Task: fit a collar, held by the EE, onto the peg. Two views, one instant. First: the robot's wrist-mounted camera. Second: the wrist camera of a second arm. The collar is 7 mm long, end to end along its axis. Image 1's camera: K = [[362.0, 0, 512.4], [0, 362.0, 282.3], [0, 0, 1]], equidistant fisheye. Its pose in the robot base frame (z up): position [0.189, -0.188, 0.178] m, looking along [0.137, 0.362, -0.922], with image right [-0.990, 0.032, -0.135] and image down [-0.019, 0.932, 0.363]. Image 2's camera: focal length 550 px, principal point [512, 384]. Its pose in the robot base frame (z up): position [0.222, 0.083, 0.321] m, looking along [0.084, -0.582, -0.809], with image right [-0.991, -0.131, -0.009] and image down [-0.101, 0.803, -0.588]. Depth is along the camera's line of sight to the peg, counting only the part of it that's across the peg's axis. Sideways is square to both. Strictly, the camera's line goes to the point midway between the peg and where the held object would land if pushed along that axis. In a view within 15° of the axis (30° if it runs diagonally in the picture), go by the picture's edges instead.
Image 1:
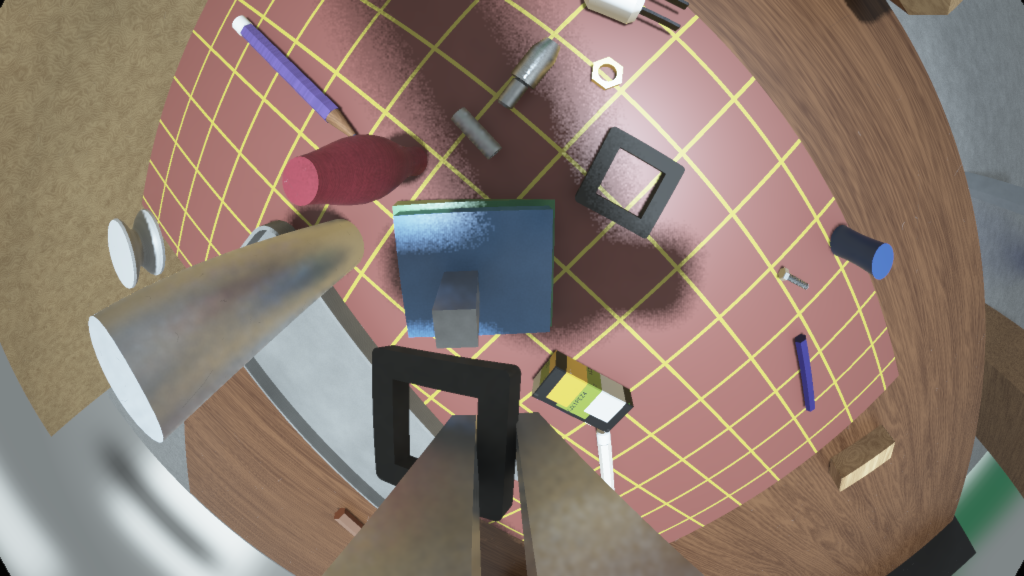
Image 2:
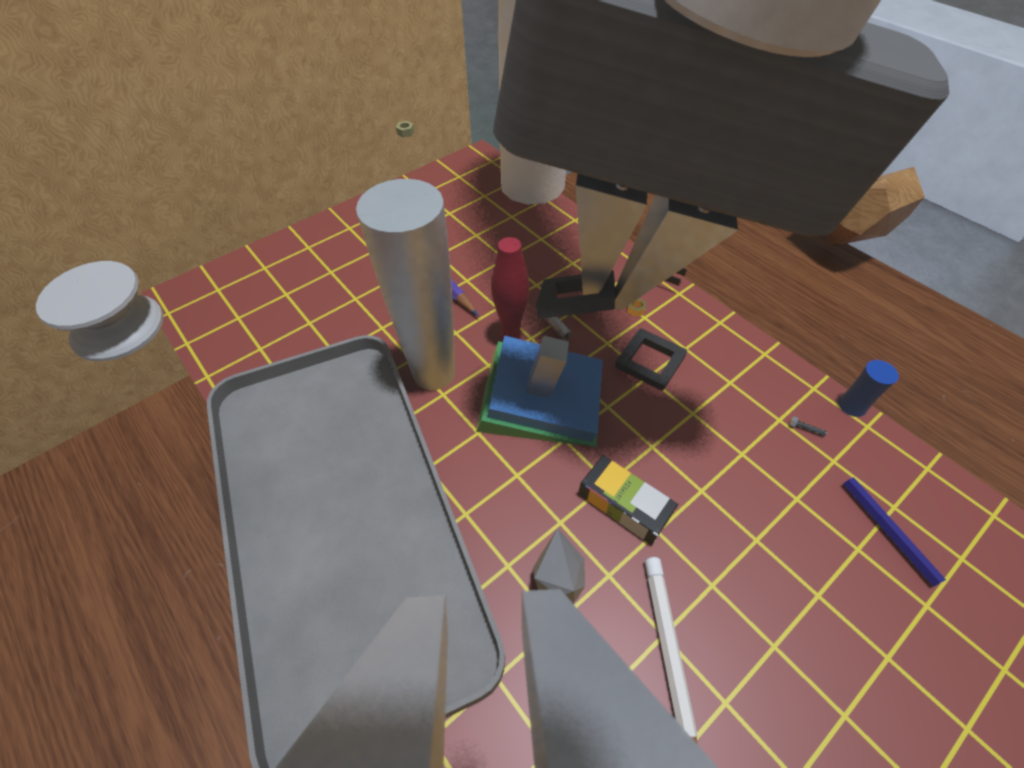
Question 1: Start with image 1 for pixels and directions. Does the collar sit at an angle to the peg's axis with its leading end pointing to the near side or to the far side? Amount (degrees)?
Far side, 19 degrees
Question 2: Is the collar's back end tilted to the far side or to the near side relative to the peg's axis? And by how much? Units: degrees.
Near side, 19 degrees
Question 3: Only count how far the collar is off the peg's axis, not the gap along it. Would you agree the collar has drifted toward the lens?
No
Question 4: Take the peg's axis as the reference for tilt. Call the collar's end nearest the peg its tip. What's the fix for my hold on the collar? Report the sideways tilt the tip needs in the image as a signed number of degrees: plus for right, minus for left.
-29°
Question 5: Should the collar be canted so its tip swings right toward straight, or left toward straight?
Left
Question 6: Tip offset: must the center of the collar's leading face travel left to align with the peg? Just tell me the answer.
Yes
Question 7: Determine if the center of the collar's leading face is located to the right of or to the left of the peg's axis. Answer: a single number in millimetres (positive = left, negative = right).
-1
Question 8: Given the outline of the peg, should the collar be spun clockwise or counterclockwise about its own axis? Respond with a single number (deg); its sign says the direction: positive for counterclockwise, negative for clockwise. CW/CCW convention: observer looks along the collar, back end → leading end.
1
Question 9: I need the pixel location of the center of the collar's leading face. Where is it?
[446, 427]
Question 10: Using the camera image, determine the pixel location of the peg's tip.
[455, 329]
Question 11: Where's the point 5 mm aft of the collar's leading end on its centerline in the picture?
[436, 433]
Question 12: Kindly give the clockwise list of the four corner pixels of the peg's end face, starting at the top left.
[431, 310], [475, 309], [478, 347], [436, 348]
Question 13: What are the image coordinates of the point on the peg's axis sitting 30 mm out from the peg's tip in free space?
[448, 379]
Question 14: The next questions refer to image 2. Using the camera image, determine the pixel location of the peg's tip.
[555, 348]
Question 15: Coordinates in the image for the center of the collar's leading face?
[578, 299]
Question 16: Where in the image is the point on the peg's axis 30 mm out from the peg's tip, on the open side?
[569, 315]
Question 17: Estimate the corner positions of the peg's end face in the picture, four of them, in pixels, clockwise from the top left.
[543, 335], [568, 341], [566, 361], [540, 355]
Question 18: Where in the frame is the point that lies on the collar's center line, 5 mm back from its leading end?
[576, 290]
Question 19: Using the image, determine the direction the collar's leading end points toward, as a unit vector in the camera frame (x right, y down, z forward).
[0.20, 0.85, 0.48]
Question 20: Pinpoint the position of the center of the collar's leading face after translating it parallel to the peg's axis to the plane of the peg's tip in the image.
[555, 353]
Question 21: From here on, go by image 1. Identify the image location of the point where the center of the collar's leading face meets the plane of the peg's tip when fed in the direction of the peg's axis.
[457, 337]
